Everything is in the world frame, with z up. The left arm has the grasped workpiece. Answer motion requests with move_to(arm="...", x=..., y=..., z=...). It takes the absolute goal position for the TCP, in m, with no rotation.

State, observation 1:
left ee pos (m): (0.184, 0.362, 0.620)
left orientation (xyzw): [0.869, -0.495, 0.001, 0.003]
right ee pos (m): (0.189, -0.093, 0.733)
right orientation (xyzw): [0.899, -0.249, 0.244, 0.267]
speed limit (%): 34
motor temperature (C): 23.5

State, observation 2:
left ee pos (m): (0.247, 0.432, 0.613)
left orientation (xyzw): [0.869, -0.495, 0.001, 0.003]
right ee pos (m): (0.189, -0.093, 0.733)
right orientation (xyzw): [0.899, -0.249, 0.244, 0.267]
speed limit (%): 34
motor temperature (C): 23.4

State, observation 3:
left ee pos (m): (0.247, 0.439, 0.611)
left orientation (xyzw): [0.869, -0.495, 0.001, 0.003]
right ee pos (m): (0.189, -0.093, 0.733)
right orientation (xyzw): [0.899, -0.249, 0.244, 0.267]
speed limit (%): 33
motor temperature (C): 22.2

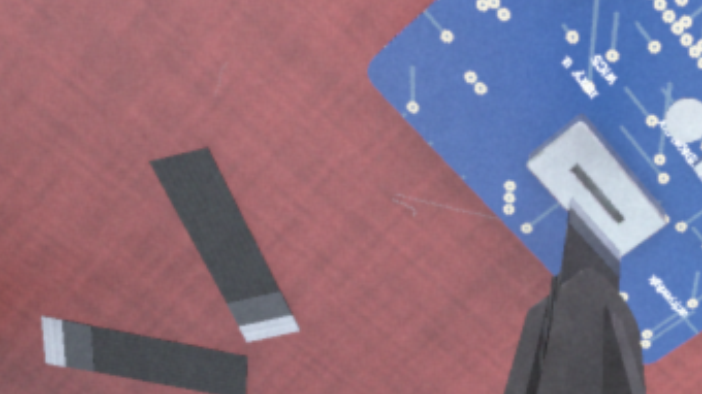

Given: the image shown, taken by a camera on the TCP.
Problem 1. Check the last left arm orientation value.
[0.869, -0.495, 0.001, 0.003]
